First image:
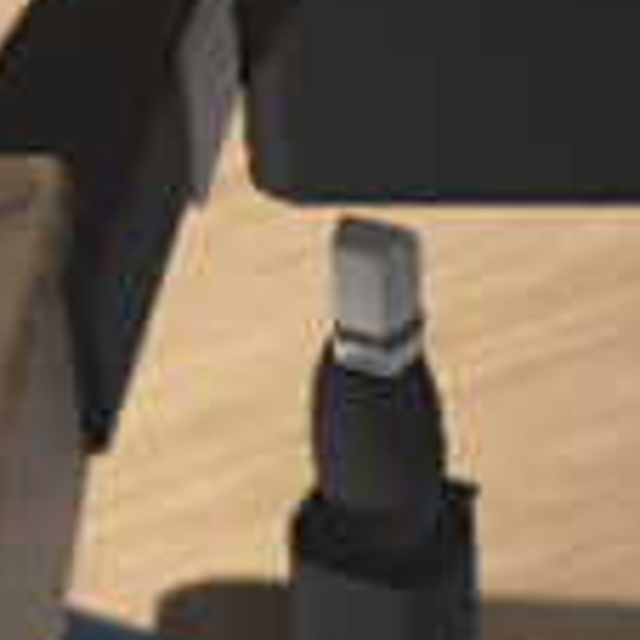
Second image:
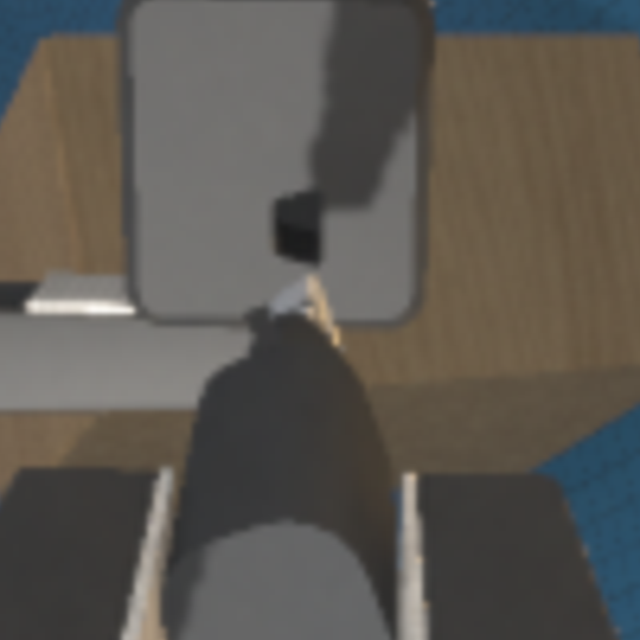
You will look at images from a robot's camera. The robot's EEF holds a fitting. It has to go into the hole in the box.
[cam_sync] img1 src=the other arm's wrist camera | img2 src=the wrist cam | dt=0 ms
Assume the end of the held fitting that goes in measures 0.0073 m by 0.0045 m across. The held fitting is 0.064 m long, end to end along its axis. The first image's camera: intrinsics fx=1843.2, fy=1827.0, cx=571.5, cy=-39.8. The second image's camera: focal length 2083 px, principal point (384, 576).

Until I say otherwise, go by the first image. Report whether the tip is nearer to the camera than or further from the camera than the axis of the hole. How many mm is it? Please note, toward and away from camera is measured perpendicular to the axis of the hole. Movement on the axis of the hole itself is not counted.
further, 1 mm
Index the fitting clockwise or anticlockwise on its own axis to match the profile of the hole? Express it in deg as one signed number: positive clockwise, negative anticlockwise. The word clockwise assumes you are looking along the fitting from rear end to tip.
20.2
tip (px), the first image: (368, 234)
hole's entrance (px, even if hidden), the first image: (411, 87)
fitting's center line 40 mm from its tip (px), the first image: (385, 592)
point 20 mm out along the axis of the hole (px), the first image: (419, 298)
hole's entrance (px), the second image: (296, 227)
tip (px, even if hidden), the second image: (304, 315)
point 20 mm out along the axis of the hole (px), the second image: (291, 290)
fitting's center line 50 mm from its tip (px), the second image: (288, 552)
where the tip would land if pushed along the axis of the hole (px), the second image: (307, 268)
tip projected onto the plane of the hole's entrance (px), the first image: (360, 79)
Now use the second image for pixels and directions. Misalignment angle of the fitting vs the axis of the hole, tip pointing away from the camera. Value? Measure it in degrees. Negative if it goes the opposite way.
-0.3
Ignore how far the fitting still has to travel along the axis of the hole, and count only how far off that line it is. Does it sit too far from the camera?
Yes.
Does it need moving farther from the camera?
No.
